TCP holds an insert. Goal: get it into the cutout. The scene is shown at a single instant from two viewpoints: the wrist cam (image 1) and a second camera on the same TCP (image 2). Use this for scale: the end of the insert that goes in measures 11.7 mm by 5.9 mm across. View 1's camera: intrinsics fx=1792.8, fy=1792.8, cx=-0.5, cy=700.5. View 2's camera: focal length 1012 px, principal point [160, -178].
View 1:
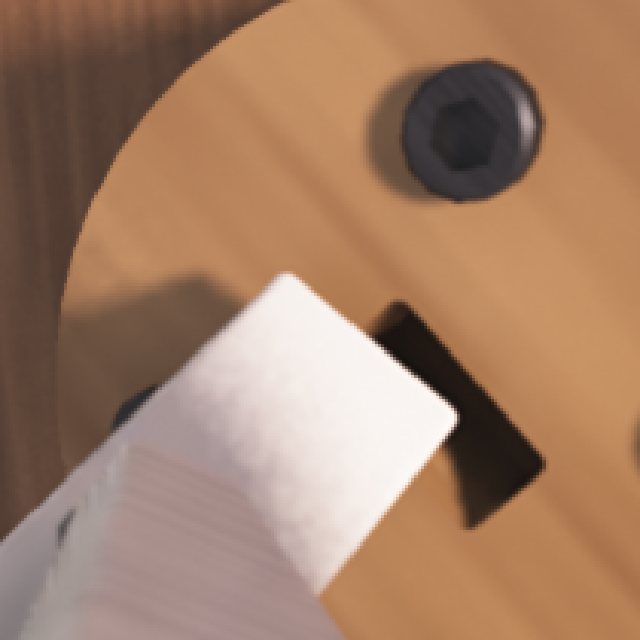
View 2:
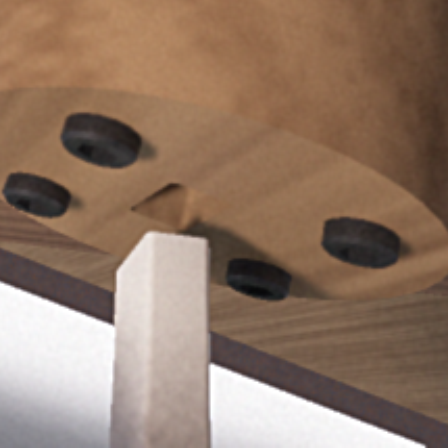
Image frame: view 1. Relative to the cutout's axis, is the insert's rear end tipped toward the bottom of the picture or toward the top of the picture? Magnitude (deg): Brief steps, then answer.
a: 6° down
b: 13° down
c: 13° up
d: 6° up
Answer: Leading end at [340, 379]
10 mm back along its center line: [255, 474]
If it were straight, that would be at [258, 430]
The difference has a component of 45.8 px toward the bottom of the picture
At about 19.96 px/mm, that's 45.8 / 19.96 = 2.3 mm
Its rear end leans asin(2.3 / 10) = 13° that way, so its leading end points toward the top of the picture
Final answer: b
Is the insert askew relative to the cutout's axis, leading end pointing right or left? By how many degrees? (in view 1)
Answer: 1° right
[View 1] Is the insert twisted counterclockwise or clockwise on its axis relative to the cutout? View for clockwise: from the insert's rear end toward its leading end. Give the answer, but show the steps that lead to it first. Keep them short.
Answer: Across its leading end, its midline runs from [254, 307] to [428, 452]
Matched to the cutout, that would run from [260, 300] to [421, 458]
So it's rolled about 5° counterclockwise
Final answer: Counterclockwise
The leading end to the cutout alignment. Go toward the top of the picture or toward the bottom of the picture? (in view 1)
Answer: Down
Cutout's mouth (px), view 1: [433, 416]
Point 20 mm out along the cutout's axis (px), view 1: [273, 532]
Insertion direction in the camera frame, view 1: [0.54, -0.38, 0.75]
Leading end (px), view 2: [161, 257]
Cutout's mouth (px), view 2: [178, 207]
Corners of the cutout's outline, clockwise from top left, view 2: [127, 209], [172, 181], [234, 205], [184, 231]
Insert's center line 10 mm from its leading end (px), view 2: [159, 373]
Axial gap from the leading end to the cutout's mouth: 3.5 mm
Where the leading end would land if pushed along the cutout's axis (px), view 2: [170, 220]
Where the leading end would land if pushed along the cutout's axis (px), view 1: [366, 364]
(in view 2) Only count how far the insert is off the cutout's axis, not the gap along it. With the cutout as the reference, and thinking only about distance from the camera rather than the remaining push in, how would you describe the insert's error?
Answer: Further from the camera than the target
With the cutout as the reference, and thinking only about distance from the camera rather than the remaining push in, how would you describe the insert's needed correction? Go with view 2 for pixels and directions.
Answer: Closer to the camera
